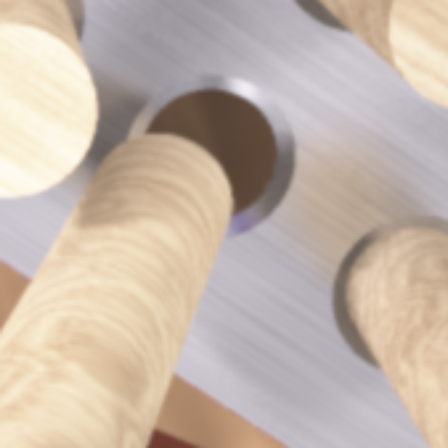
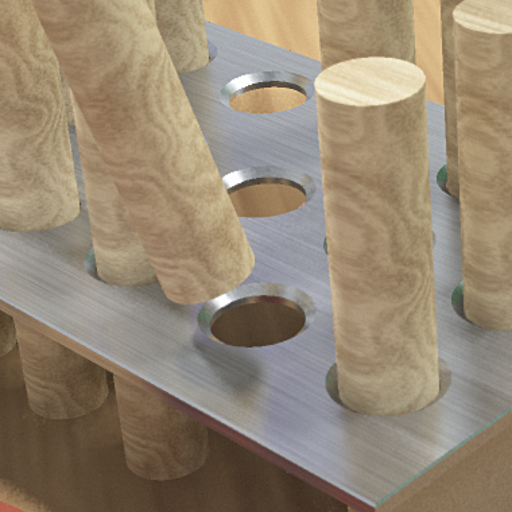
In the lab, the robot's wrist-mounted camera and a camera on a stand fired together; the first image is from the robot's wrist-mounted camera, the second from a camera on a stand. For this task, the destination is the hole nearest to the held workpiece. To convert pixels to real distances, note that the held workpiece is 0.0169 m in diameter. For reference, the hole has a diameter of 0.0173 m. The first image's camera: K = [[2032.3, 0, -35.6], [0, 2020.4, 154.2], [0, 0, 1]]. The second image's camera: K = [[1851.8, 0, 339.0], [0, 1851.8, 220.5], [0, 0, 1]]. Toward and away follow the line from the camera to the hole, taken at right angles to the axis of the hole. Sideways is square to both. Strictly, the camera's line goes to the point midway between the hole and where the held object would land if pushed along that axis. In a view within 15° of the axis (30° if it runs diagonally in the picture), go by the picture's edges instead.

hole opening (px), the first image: (210, 158)
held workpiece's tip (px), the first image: (161, 201)
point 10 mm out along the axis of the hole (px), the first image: (220, 178)
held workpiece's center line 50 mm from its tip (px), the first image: (82, 364)
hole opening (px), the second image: (256, 313)
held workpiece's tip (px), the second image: (209, 274)
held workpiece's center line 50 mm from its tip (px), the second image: (101, 28)
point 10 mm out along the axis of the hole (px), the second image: (251, 266)
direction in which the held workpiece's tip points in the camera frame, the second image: [0.31, 0.81, 0.50]
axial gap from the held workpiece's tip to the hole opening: 10 mm
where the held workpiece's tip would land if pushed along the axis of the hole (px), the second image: (214, 321)
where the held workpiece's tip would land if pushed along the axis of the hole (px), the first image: (153, 181)

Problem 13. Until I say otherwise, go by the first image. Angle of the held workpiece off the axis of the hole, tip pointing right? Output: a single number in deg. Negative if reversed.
15

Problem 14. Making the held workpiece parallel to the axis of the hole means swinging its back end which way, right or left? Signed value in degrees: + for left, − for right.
-15

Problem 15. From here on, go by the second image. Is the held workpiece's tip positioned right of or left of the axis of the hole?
left

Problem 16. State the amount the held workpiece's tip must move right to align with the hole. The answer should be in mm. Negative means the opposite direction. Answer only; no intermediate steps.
8
